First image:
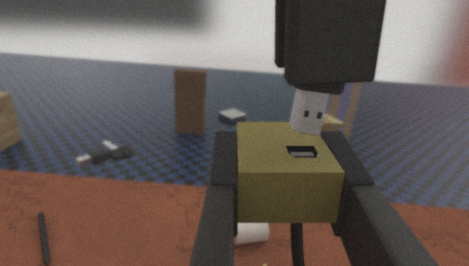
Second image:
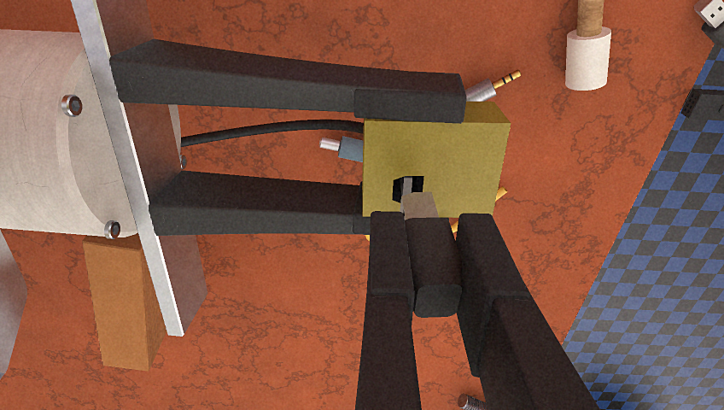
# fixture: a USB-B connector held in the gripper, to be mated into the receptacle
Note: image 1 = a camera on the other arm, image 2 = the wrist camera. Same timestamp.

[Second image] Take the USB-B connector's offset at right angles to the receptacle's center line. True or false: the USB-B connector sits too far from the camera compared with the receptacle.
True
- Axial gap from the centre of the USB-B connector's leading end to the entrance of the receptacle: 0.61 cm
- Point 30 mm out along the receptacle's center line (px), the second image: (421, 263)
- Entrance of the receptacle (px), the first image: (302, 151)
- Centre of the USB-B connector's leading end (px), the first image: (305, 130)
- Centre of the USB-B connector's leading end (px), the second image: (415, 204)
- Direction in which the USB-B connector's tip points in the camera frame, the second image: [-0.06, -0.63, 0.77]
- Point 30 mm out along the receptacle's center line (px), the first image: (313, 43)
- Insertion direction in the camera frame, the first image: [0.00, 0.92, 0.40]
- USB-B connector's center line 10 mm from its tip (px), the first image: (313, 95)
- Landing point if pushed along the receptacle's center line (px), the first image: (303, 149)
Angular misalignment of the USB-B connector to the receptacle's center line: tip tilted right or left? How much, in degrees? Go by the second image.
1° left
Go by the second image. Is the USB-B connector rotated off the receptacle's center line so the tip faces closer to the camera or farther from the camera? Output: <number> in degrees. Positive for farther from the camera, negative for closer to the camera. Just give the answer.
-8
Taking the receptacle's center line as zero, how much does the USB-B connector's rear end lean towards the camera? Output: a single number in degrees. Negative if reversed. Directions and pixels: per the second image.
-8
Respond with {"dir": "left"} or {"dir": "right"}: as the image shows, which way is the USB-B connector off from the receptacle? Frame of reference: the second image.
{"dir": "right"}
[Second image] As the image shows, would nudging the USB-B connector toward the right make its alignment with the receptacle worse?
Yes
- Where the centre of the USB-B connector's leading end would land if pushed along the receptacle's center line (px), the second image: (412, 192)
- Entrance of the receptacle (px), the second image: (407, 190)
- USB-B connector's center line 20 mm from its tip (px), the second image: (428, 263)
